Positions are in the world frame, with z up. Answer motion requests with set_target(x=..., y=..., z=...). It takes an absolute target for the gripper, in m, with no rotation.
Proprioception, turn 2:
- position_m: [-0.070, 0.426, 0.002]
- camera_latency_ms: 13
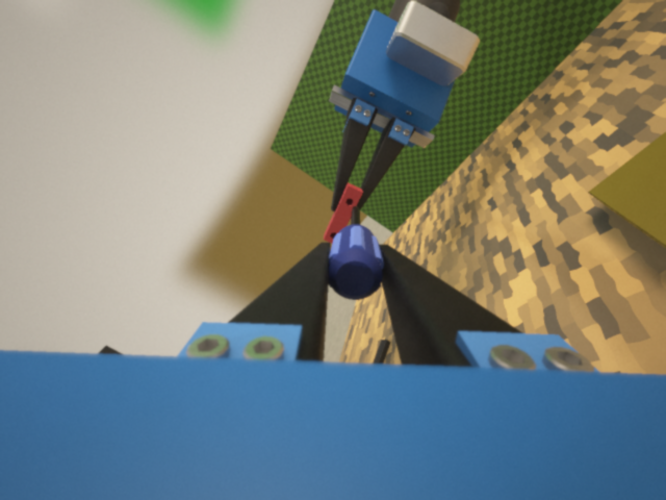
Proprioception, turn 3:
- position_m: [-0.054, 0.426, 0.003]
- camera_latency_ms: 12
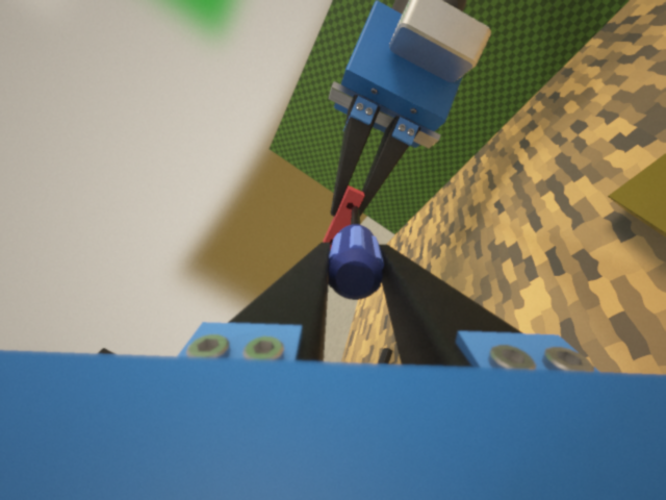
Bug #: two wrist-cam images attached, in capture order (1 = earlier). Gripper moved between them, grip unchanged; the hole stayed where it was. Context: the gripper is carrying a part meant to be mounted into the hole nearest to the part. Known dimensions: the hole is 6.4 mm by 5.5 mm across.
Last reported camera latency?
12 ms

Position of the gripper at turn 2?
[-0.070, 0.426, 0.002]

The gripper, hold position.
set_target(x=-0.054, y=0.426, z=0.003)
